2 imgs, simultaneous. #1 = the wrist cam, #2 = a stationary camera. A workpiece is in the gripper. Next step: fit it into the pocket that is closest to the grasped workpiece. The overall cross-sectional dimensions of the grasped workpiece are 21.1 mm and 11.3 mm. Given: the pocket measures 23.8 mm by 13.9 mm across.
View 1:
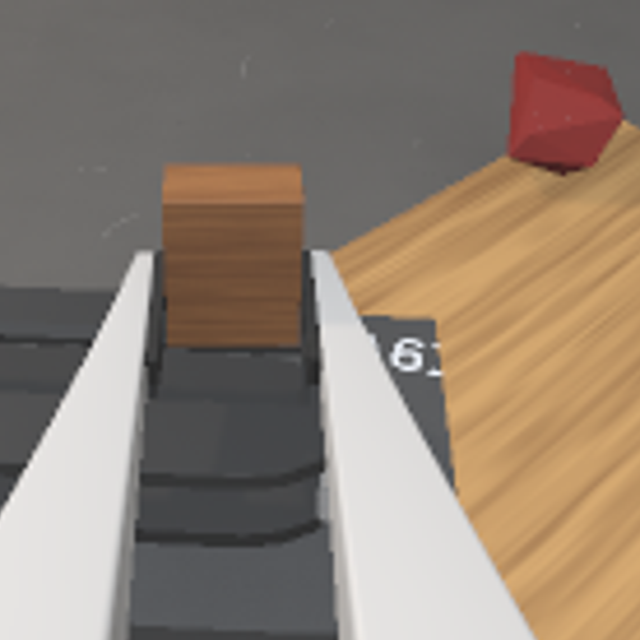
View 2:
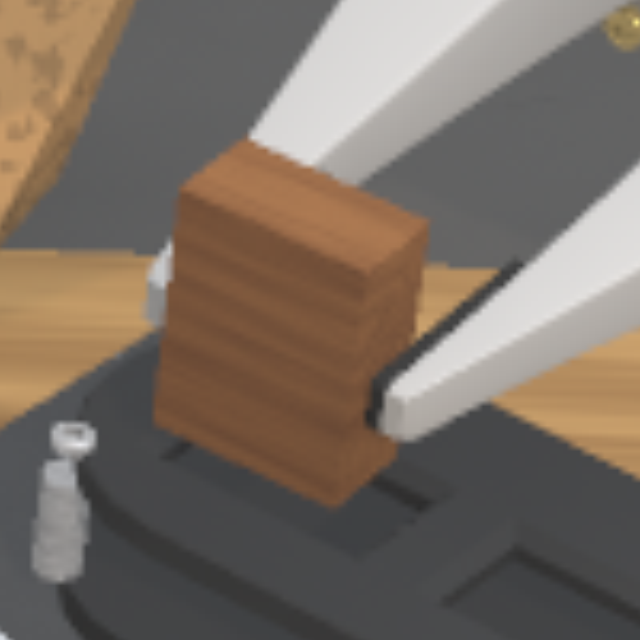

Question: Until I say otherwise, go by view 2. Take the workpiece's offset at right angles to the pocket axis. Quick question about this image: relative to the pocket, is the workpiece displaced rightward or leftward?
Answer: It's displaced leftward.
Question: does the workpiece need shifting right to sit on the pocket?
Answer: yes
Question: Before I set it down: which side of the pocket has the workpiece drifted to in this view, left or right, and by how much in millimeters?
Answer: Left, 3 millimeters
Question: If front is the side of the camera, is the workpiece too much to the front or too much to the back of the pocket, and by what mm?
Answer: Too much to the front, 4 mm.
